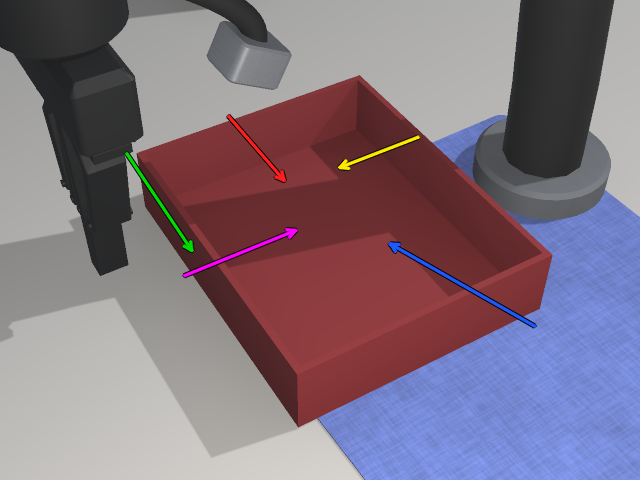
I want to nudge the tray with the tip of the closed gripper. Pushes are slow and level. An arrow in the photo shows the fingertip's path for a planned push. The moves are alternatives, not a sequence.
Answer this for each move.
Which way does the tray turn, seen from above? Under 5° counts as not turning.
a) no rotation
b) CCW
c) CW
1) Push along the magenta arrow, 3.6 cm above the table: a
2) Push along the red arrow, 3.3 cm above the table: a
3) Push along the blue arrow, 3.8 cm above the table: a
